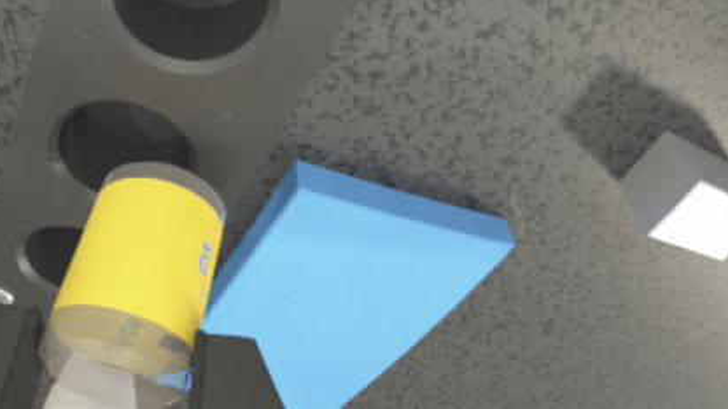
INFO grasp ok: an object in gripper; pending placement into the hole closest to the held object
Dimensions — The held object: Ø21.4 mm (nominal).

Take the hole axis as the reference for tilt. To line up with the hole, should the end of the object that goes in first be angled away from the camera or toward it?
away
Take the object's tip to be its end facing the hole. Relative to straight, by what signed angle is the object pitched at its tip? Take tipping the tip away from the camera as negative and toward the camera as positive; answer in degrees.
+6°
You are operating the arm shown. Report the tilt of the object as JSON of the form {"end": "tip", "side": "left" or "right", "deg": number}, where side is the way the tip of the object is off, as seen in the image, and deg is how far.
{"end": "tip", "side": "right", "deg": 6}
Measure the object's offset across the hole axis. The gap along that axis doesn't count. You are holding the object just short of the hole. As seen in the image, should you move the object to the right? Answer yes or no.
No
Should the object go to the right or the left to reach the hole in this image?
The left
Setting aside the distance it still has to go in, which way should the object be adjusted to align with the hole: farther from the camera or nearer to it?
Nearer
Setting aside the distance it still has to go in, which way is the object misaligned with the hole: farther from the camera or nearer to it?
Farther
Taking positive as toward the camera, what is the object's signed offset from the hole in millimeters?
-2.4 mm
